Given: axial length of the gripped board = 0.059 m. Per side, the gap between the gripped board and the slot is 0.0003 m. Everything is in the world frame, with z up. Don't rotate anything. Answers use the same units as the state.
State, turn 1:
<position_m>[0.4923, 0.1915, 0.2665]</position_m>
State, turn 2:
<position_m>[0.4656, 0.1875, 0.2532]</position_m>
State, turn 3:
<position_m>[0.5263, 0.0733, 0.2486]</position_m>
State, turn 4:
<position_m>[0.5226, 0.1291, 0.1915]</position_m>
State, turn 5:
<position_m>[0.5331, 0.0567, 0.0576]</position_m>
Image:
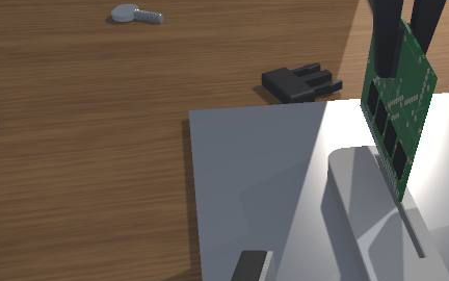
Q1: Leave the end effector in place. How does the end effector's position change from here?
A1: [0.0000, 0.0000, 0.0000]
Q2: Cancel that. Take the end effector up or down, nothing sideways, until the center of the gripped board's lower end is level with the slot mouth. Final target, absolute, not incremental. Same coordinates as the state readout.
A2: [0.5331, 0.0567, 0.0543]
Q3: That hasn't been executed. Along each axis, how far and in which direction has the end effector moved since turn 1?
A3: [0.0408, -0.1348, -0.2089]
